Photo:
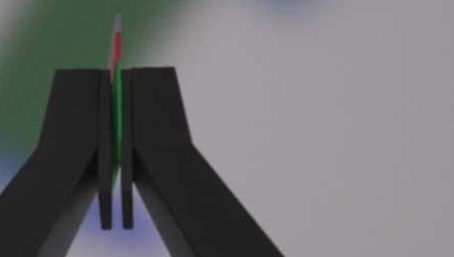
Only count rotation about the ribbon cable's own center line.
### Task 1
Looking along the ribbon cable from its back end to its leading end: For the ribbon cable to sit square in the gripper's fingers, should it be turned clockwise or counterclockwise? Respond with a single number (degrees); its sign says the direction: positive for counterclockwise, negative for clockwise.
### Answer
5.5
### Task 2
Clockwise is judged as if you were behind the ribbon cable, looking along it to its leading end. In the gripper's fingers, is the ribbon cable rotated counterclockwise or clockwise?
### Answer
Clockwise
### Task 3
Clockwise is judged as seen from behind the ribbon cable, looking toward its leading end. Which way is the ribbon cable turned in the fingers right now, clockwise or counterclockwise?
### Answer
Clockwise
